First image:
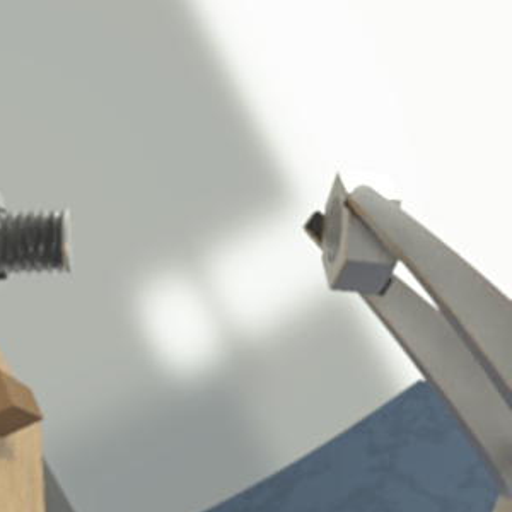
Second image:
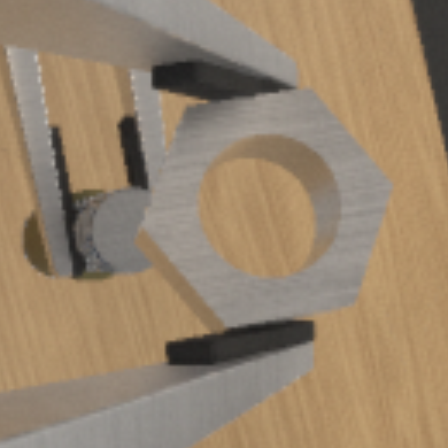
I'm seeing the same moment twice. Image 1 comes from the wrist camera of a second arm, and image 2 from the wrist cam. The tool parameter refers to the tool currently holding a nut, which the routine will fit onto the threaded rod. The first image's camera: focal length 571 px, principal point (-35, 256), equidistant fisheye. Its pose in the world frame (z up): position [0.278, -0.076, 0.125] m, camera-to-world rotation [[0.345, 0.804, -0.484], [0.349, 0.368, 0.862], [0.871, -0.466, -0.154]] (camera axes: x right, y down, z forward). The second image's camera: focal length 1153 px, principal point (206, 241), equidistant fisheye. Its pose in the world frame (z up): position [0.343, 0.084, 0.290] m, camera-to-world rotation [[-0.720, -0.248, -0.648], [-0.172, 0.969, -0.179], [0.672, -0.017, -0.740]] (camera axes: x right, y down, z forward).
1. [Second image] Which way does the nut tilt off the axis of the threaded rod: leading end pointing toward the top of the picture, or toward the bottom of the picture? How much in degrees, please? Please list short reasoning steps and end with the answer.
Leading end at (250, 223)
10 mm back along its center line: (264, 210)
If it were straight, that would be at (277, 220)
The difference has a component of 10.2 px toward the top of the picture
At about 8.6 px/mm, that's 10.2 / 8.6 = 1.2 mm
Its tail end leans asin(1.2 / 10) = 7° that way, so its leading end points toward the bottom of the picture
Final answer: Down, 7°
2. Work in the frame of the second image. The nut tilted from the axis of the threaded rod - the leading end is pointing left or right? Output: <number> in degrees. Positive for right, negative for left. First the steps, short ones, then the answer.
Leading end at (250, 223)
10 mm back along its center line: (264, 210)
If it were straight, that would be at (277, 220)
The difference has a component of 11.7 px left
At about 8.14 px/mm, that's 11.7 / 8.14 = 1.4 mm
Its tail end leans asin(1.4 / 10) = 8° that way, so its leading end points right
Final answer: +8
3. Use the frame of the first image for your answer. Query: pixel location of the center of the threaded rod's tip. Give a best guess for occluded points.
(70, 240)
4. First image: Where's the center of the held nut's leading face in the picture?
(333, 229)
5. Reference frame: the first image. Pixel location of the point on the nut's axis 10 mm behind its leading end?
(370, 233)
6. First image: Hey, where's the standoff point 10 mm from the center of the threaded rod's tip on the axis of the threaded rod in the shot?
(111, 239)
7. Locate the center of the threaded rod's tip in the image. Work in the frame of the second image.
(131, 230)
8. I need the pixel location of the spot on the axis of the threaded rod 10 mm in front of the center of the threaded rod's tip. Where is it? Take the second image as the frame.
(143, 229)
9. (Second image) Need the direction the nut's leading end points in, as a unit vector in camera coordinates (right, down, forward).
[-0.13, 0.14, 0.98]
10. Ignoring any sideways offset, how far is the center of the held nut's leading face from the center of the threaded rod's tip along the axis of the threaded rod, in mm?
66.4 mm
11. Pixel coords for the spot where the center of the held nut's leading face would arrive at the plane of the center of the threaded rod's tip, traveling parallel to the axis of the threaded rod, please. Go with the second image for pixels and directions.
(137, 234)
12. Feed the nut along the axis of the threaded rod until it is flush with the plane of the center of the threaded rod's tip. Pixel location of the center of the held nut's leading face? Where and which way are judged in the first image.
(70, 236)
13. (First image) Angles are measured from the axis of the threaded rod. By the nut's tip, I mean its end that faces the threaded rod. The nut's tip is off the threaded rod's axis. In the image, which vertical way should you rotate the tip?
Down
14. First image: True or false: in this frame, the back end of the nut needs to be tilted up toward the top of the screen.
True
